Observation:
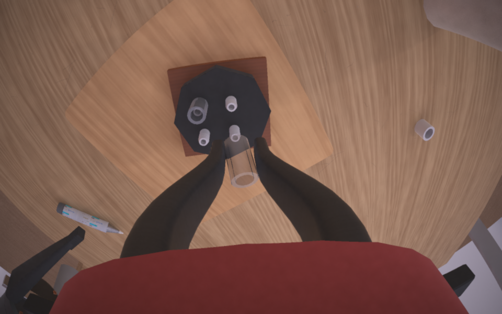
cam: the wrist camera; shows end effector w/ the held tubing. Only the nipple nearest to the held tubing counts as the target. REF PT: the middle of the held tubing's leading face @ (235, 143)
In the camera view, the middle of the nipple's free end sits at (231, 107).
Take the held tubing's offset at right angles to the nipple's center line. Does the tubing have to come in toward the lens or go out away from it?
in
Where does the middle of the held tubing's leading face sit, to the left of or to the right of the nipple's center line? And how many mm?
0 mm
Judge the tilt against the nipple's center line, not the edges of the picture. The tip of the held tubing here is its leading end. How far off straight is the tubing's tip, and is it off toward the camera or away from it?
22°, toward the camera
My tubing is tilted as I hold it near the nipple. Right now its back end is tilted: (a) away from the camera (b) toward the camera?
a
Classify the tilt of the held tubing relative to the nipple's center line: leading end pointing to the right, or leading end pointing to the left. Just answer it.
Left
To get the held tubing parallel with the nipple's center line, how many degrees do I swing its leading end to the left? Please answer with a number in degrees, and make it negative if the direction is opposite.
-6
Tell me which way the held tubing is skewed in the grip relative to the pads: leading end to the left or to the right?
Left
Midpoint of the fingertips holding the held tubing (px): (239, 149)
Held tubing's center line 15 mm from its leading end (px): (240, 162)
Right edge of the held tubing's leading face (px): (247, 140)
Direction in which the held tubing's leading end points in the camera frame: [-0.22, -0.77, 0.59]
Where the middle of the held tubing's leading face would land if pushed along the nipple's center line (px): (232, 110)
